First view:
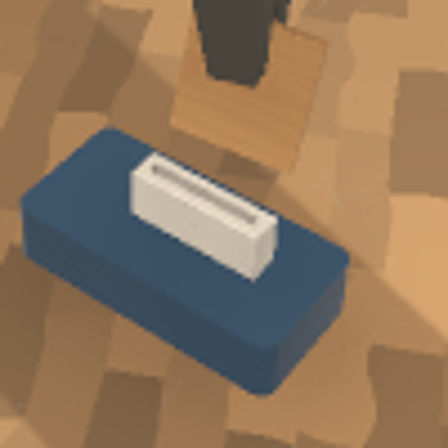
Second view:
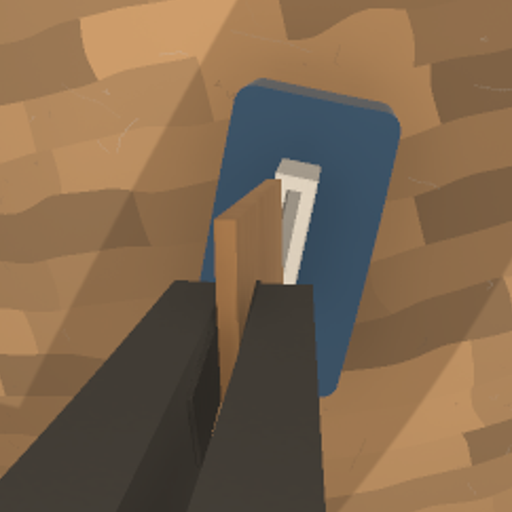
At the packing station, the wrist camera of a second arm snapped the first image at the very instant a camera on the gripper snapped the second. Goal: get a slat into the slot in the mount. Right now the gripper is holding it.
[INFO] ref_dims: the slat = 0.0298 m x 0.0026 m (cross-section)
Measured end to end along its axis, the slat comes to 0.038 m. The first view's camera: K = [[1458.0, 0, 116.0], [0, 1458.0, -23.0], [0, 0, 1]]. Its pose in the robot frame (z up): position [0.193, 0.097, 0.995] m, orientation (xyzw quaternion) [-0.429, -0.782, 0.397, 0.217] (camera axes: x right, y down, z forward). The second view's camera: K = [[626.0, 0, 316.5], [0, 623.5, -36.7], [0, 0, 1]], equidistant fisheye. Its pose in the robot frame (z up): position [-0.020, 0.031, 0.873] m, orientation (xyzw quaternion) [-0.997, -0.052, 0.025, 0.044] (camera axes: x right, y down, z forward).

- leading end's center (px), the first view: [231, 147]
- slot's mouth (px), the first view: [203, 193]
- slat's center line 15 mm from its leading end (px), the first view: [243, 98]
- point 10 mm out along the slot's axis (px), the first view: [204, 162]
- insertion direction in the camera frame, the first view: [0.00, 0.81, 0.59]
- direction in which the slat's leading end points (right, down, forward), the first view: [-0.13, 0.79, 0.60]
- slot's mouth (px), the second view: [279, 257]
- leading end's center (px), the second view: [275, 260]
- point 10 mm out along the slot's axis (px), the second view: [274, 275]
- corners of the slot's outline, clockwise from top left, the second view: [286, 189], [301, 192], [273, 319], [259, 316]
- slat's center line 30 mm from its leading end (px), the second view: [241, 317]
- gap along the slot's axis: 18.7 mm
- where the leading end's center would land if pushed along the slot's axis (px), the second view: [285, 227]
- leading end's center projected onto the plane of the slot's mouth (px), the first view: [227, 206]

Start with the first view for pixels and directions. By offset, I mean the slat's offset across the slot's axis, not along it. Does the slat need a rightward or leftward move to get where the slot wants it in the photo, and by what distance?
Leftward, 5.9 mm

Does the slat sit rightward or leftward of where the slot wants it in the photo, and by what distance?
Rightward, 5.9 mm

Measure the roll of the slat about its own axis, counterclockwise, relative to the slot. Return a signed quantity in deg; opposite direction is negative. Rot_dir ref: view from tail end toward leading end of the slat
+13

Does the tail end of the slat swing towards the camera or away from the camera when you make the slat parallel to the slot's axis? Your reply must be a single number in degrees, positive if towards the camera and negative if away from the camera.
0

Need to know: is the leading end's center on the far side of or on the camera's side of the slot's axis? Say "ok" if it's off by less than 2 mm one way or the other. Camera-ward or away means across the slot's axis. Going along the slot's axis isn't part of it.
camera's side

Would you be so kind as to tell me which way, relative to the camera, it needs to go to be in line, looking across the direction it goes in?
Away from the camera
